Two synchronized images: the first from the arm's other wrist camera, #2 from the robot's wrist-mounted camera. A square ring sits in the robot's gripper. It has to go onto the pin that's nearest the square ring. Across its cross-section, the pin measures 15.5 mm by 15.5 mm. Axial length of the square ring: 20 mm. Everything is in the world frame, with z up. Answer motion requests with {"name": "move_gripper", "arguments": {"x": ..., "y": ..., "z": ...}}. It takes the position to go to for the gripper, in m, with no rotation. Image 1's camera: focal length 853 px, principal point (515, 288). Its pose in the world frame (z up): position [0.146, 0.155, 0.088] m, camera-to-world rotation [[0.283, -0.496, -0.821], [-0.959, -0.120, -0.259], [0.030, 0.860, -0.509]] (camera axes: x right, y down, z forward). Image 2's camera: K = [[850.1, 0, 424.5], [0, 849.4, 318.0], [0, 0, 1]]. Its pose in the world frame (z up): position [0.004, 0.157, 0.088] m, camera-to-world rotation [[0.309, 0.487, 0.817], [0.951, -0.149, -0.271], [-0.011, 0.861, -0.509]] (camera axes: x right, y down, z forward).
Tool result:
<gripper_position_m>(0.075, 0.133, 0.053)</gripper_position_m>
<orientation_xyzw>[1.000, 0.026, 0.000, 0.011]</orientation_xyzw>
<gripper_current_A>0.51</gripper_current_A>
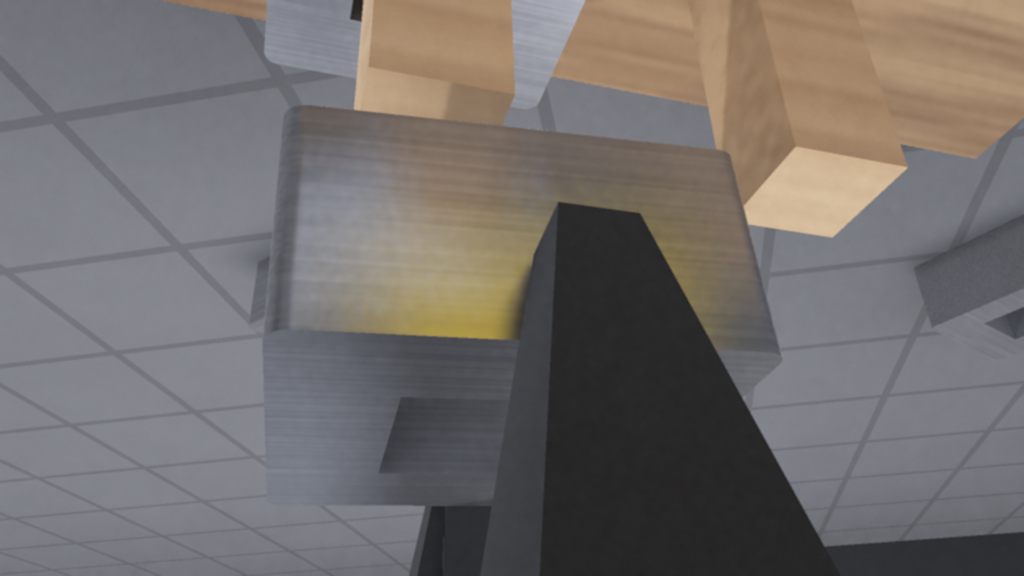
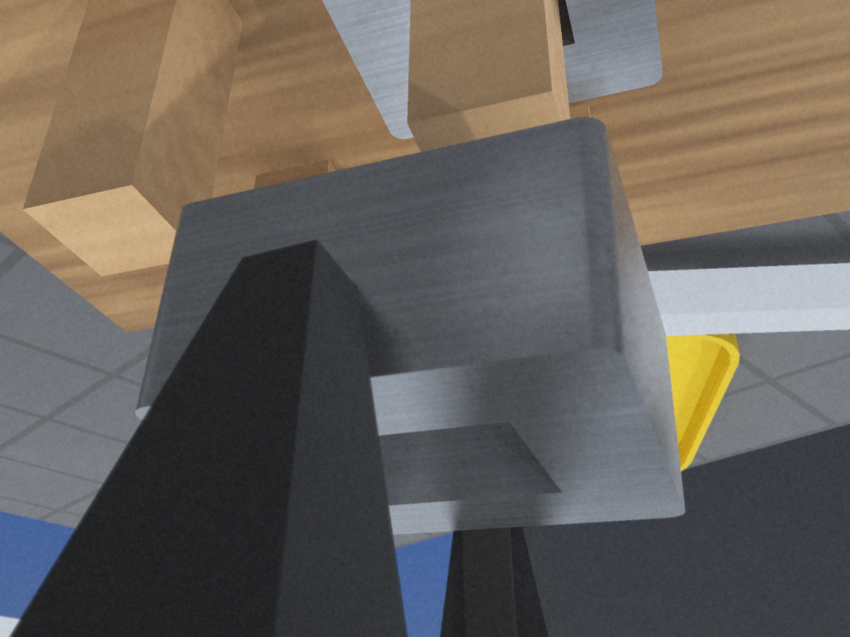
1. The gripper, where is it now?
(0.075, 0.133, 0.053)
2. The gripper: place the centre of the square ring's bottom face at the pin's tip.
{"name": "move_gripper", "arguments": {"x": 0.075, "y": 0.139, "z": 0.038}}
